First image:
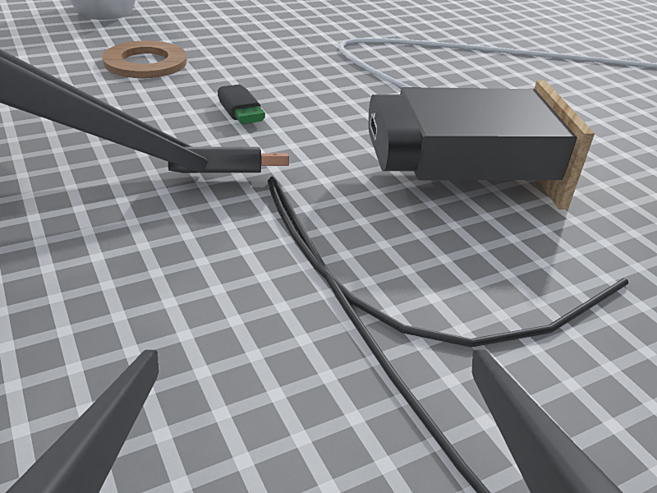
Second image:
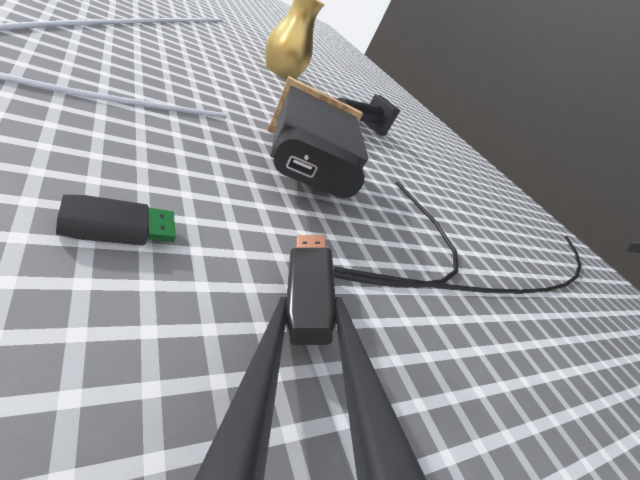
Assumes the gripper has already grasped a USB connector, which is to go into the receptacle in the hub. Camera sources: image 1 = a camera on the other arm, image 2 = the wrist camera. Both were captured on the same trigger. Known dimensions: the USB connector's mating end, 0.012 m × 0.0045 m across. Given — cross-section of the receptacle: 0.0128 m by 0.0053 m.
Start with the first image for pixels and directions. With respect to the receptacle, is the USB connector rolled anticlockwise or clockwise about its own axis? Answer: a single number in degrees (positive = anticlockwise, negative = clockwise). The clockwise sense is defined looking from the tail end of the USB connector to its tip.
25
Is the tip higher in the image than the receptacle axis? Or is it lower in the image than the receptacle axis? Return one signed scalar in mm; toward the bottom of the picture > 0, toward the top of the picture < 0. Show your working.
Tip at (288, 159), receptacle at (373, 126)
Gap along the axis ≈ 38.8 mm
Pushed straight in, it lands at (374, 159)
Its miss has a component of 33.0 px toward the bottom of the picture
Scale that way ≈ 2.26 px/mm
Offset = 33.0 / 2.26 = 14.6 mm
Answer: 14.6
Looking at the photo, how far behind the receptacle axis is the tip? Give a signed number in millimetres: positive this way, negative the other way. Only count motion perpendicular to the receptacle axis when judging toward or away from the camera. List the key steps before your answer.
The first image: tip at (288, 159), receptacle at (373, 126)
The second image: tip at (311, 238), receptacle at (301, 166)
Let g be the gap along the axis, d the offset away from the first image's camera, and s the offset downward in the first image
s ≈ 14.6 mm
In the first image it looks 37.3 mm out along the axis: 0.98 g + 0.2 d = 37.3
In the second image it looks 5.4 mm across the axis (right is positive): -0.99 d + 0.12 s = 5.4
Solving: g = 38.8 mm, d = -3.7 mm
Answer: -3.7
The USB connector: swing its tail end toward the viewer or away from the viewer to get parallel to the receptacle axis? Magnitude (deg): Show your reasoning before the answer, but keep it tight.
If it were straight, the USB connector would be seen about 86° from end-on
It's seen about 86° from end-on
Its tail end leans 86 - 86 = 0°
Answer: 0°
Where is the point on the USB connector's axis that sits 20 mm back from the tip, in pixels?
(242, 159)
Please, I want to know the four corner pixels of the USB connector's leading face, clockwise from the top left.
(287, 153), (289, 155), (289, 166), (287, 163)
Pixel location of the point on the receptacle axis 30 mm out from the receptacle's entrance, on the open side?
(307, 126)
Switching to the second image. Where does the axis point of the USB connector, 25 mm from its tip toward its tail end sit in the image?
(311, 279)
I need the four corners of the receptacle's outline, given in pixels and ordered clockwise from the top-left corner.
(291, 157), (316, 167), (311, 176), (287, 166)
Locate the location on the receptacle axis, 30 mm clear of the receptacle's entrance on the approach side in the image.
(300, 198)
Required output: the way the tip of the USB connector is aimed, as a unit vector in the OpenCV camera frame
[-0.01, -0.61, 0.79]
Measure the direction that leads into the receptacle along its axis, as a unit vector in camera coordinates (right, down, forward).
[-0.01, -0.61, 0.79]
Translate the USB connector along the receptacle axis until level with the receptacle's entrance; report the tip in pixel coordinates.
(311, 192)
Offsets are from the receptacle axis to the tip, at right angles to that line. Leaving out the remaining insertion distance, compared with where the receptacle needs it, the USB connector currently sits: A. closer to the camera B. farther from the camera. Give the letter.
B
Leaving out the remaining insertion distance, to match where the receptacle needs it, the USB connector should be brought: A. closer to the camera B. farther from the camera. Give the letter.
A
